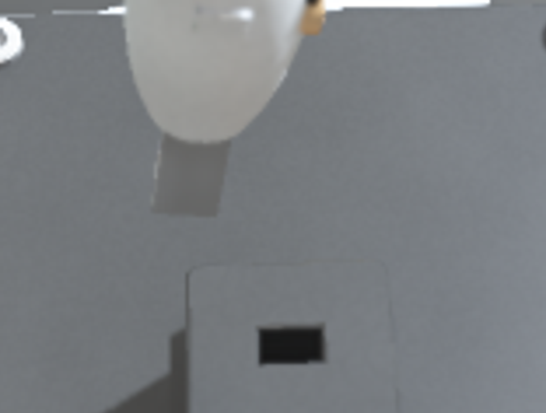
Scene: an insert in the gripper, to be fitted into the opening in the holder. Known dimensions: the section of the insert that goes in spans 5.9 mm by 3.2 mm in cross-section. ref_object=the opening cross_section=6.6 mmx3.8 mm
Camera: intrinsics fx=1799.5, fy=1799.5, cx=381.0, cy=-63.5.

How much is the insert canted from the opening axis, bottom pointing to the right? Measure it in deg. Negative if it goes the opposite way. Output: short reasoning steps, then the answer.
Bottom at (185, 201)
20 mm back along its center line: (207, 63)
If it were straight, that would be at (182, 93)
The difference has a component of 23.4 px to the right
At about 12.08 px/mm, that's 23.4 / 12.08 = 1.9 mm
Its tail end leans asin(1.9 / 20) = 5° that way, so its bottom points to the left
So: -5

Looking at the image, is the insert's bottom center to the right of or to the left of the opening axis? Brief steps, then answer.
Bottom at (185, 201), opening at (291, 344)
Gap along the axis ≈ 23.3 mm
Pushed straight in, it lands at (187, 303)
Its miss has a component of 104.7 px to the left
Scale that way ≈ 9.85 px/mm
Offset = 104.7 / 9.85 = 10.6 mm
So: Left

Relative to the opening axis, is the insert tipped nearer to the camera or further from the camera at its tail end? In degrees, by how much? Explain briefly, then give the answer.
If it were straight, the insert would be seen about 26° from end-on
It's seen about 35° from end-on
Its tail end leans 35 - 26 = 9° further from the camera, so its bottom points nearer to the camera
So: 9 deg further

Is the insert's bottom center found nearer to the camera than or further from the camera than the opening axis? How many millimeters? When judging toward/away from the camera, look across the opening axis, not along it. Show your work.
Bottom at (185, 201), opening at (291, 344)
Gap along the axis ≈ 23.3 mm
Pushed straight in, it lands at (187, 303)
Its miss has a component of 39.3 px further from the camera
Scale that way ≈ 9.28 px/mm
Offset = 39.3 / 9.28 = 4.2 mm
So: 4.2 mm further

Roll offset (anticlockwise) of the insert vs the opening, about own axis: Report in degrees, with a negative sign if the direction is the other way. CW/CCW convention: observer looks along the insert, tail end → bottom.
-3
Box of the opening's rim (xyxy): [258, 325, 324, 363]
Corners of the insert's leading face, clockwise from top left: (153, 185), (217, 189), (216, 218), (151, 213)
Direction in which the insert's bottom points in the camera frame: [-0.17, 0.68, 0.71]
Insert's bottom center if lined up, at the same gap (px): (300, 246)
